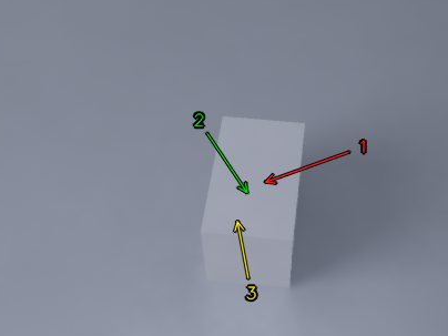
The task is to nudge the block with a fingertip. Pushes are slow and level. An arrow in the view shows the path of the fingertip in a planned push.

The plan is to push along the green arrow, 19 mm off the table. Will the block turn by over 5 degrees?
Yes
